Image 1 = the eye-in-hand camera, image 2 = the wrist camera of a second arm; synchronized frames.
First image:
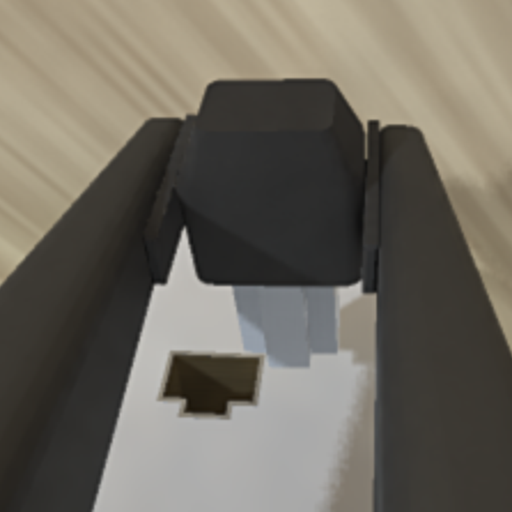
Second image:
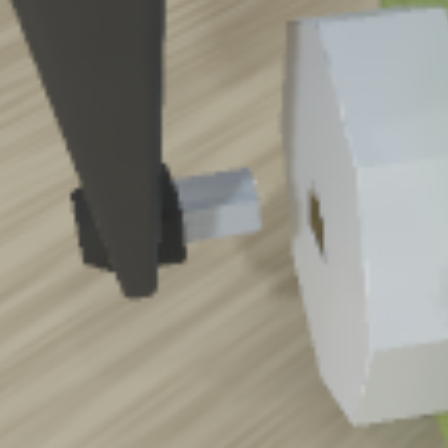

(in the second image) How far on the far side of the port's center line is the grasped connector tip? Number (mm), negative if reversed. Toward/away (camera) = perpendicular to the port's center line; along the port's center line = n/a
9.7

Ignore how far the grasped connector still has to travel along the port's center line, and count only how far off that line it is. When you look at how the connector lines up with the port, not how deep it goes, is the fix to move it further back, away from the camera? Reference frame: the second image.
No

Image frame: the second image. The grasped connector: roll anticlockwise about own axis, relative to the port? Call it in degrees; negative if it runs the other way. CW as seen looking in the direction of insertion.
0

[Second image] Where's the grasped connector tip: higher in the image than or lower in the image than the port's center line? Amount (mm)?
6.0 mm higher

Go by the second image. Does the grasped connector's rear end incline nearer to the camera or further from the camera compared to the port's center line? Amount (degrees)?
2° nearer

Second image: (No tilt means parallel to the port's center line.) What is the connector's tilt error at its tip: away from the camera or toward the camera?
The tip is off by 2° away from the camera.
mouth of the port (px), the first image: [212, 377]
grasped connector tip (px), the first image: [293, 333]
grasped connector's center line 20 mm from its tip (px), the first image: [279, 215]
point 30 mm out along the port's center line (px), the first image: [182, 212]
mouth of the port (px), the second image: [316, 222]
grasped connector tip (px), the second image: [253, 199]
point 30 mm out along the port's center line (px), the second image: [156, 246]
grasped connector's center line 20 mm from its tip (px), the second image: [151, 216]
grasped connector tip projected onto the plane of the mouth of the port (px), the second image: [303, 191]
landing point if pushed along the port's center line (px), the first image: [295, 379]

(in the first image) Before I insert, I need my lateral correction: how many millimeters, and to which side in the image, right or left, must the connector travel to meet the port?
11.2 mm, left

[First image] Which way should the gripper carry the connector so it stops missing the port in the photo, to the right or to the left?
It should carry it to the left.

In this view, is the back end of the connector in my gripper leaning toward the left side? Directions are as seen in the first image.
Yes

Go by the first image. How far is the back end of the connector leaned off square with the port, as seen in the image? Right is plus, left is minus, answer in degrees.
-2°
